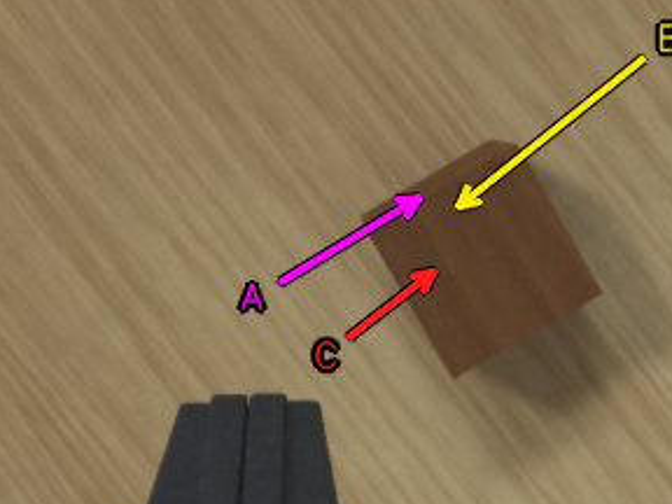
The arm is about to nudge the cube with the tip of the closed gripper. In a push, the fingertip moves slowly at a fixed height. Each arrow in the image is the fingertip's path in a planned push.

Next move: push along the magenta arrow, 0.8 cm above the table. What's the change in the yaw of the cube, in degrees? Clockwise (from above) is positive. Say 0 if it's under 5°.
20

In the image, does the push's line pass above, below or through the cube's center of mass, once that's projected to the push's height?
Above it

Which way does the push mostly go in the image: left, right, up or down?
right

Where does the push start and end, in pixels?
From (281, 281) to (418, 198)
